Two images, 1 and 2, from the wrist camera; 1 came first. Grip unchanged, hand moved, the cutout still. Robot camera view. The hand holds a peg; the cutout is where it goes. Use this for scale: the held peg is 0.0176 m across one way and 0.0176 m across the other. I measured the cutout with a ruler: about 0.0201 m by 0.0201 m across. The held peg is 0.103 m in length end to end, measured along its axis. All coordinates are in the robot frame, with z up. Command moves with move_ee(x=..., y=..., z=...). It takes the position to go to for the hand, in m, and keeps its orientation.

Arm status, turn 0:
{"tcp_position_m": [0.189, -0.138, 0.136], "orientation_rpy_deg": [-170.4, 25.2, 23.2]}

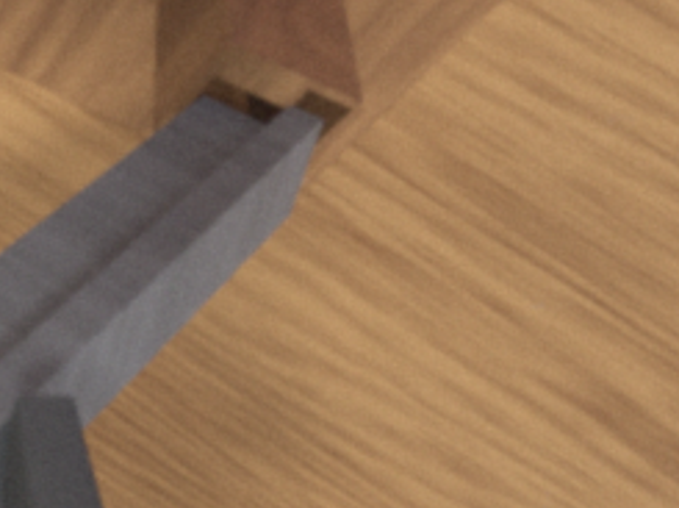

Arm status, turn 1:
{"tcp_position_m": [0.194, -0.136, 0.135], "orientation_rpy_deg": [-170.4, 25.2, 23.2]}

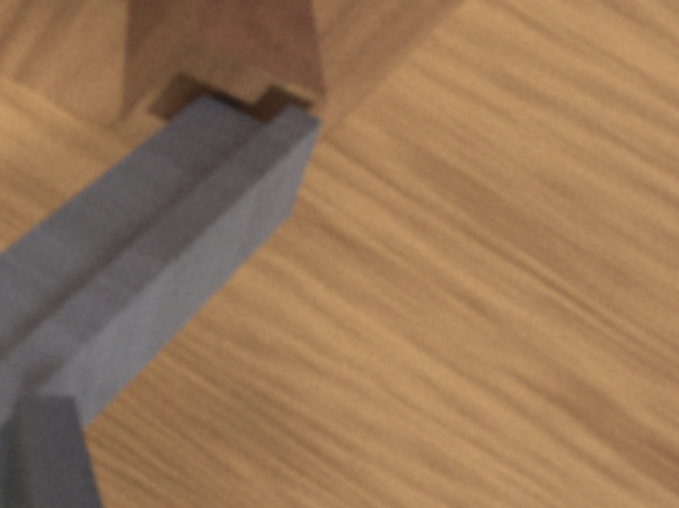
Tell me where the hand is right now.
[0.194, -0.136, 0.135]
